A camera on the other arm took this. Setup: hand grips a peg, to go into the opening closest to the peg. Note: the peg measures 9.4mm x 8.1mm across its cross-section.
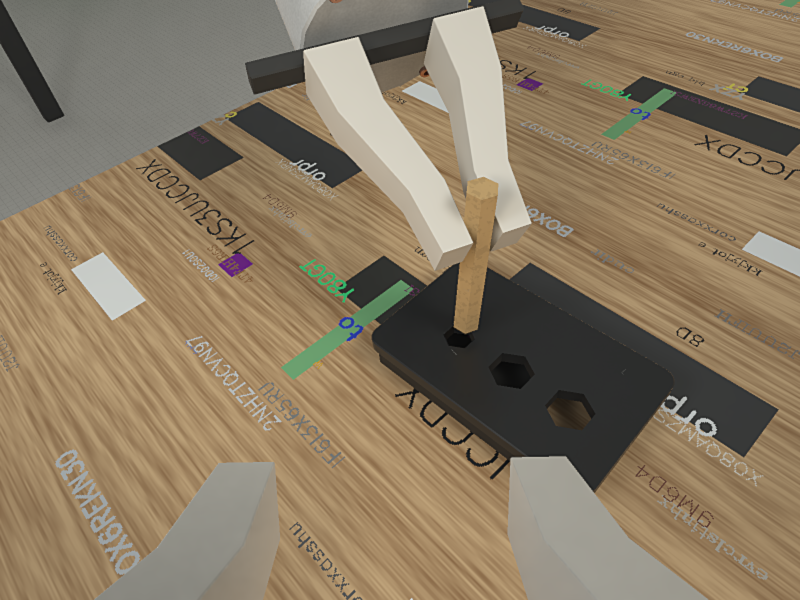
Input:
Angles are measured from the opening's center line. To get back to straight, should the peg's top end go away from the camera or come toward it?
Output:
Away
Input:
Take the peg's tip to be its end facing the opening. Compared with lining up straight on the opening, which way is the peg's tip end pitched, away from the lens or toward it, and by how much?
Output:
Away from the lens, 3°
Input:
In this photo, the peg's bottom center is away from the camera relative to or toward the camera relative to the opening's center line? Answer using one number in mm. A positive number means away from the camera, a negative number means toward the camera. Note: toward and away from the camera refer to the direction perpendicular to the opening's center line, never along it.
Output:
1.5
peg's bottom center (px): [466, 322]
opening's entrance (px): [459, 335]
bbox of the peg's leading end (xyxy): [453, 312, 478, 333]
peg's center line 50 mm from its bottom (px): [479, 215]
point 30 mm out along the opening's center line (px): [459, 275]
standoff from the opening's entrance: 5.4 mm
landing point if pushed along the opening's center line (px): [465, 332]
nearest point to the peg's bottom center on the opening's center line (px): [459, 325]
